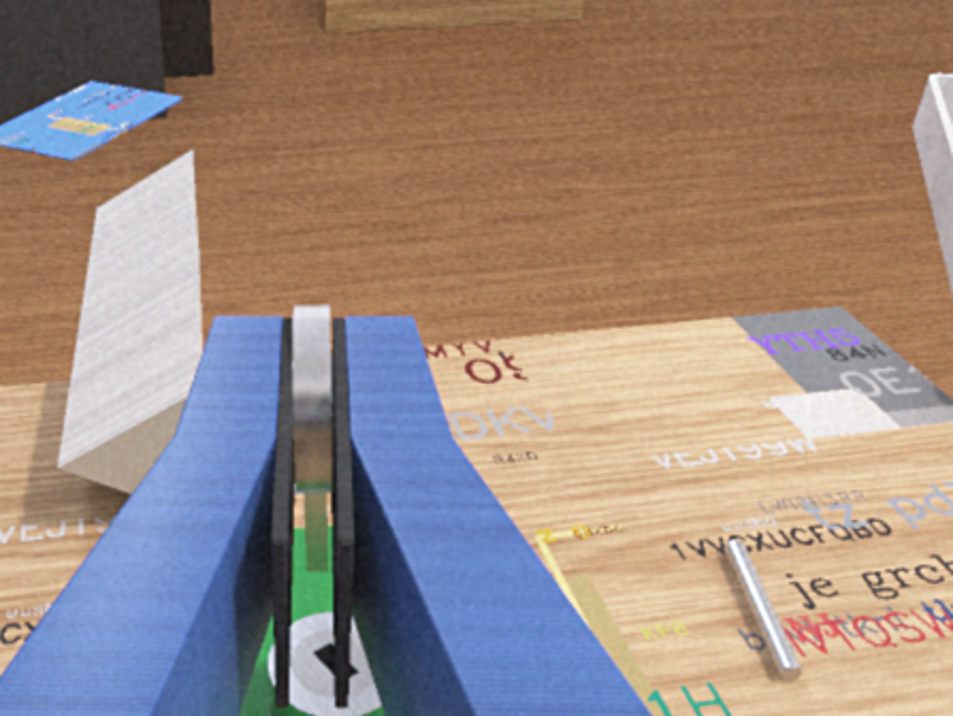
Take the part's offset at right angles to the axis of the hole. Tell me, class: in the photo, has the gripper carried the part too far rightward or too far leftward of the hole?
It has carried it too far leftward.
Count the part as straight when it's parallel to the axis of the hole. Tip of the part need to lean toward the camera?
Yes
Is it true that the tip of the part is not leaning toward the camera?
Yes
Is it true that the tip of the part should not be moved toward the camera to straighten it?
No
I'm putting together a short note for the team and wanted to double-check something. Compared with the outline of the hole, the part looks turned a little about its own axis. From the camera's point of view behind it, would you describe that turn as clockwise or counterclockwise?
Clockwise
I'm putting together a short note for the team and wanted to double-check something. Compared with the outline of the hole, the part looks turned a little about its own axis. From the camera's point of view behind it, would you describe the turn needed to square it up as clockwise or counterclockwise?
Counterclockwise
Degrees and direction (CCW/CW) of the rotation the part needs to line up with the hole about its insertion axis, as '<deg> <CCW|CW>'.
36 CCW
